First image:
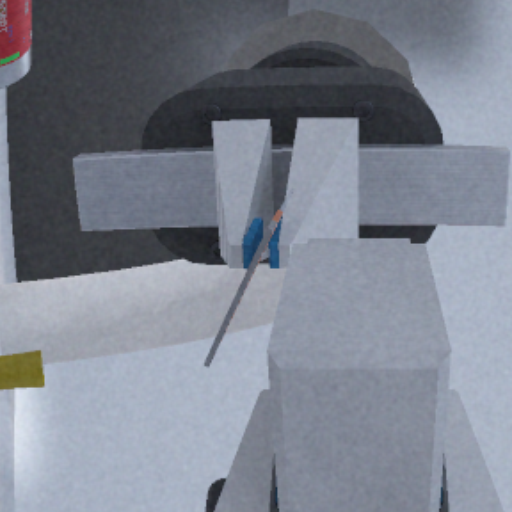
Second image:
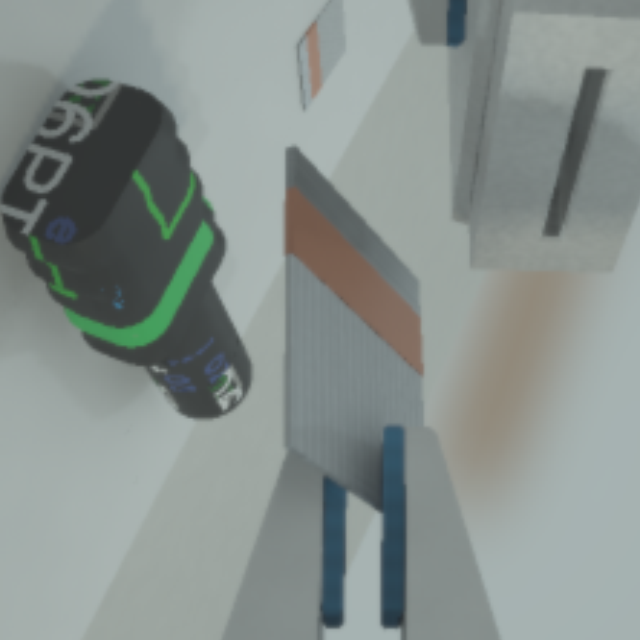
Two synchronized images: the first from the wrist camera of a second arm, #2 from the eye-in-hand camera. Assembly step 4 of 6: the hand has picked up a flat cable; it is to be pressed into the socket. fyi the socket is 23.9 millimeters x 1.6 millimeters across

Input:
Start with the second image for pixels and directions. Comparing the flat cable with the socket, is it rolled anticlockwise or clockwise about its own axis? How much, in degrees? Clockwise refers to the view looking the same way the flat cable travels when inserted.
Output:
27° anticlockwise
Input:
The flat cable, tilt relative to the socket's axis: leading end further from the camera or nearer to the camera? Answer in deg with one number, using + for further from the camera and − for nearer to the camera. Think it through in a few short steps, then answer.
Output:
If it were straight, the flat cable would be seen about 58° from end-on
It's seen about 56° from end-on
Its rear end leans 58 - 56 = 2° nearer to the camera, so its leading end points further from the camera
=> +2
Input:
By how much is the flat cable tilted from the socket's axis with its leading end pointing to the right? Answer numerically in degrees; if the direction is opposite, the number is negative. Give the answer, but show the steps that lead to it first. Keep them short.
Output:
Leading end at (357, 219)
20 mm back along its center line: (362, 434)
If it were straight, that would be at (352, 439)
The difference has a component of 10.8 px to the right
At about 12.84 px/mm, that's 10.8 / 12.84 = 0.8 mm
Its rear end leans asin(0.8 / 20) = 2° that way, so its leading end points to the left
=> -2
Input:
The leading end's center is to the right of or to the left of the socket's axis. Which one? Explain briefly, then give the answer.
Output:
Leading end at (357, 219), socket at (571, 163)
Gap along the axis ≈ 0.5 mm
Pushed straight in, it lands at (357, 214)
Its miss has a component of 215.6 px to the left
Scale that way ≈ 12.14 px/mm
Offset = 215.6 / 12.14 = 17.8 mm
=> Left
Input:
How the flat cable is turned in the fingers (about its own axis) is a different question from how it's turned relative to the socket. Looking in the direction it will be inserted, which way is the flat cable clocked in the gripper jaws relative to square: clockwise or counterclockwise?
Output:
Counterclockwise
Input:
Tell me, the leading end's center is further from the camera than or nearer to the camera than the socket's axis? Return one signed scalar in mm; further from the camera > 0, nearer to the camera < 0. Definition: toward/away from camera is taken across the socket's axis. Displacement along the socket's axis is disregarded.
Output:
+7.1
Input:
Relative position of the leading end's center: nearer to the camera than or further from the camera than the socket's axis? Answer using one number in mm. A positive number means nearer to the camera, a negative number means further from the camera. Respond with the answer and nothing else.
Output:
-7.1
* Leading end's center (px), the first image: (236, 300)
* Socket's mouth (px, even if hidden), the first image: (359, 357)
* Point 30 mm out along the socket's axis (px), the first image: (359, 278)
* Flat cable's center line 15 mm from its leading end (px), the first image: (254, 266)
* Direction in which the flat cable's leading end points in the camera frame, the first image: [-0.04, 0.43, -0.90]
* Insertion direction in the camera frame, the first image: [0.00, 0.48, -0.88]
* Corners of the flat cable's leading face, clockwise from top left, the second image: (286, 149), (296, 145), (418, 279), (409, 281)
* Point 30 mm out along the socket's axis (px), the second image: (595, 526)
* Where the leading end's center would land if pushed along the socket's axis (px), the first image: (235, 301)
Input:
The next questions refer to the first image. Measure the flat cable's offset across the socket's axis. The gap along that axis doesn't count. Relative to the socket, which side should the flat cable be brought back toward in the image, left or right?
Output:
Right
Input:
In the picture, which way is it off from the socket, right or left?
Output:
left
